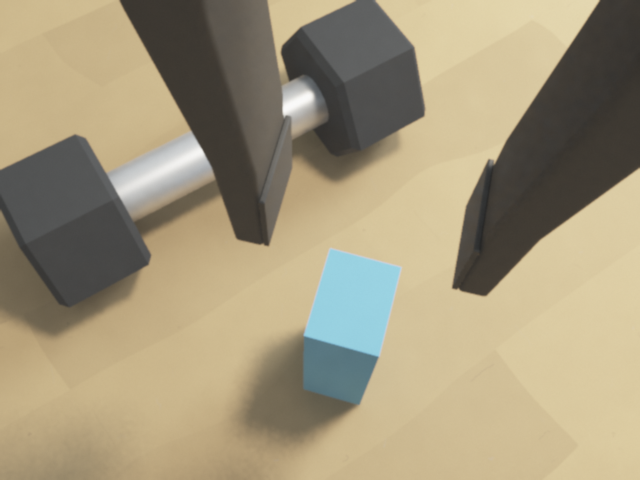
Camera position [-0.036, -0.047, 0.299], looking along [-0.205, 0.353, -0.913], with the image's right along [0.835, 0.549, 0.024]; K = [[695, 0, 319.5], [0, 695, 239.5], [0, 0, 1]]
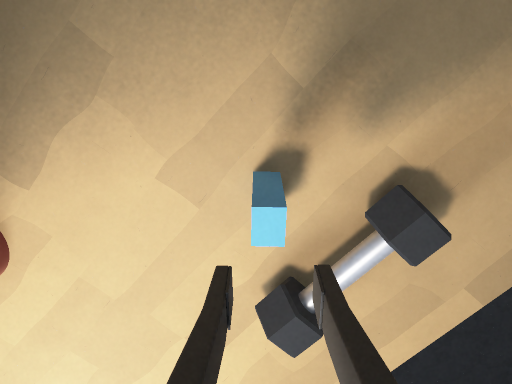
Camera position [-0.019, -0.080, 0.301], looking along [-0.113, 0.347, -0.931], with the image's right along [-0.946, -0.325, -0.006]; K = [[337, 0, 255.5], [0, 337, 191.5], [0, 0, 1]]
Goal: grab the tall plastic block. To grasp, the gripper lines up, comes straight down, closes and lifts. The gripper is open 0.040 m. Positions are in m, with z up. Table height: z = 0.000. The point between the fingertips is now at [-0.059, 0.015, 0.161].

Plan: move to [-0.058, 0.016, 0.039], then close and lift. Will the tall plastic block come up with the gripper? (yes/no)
yes
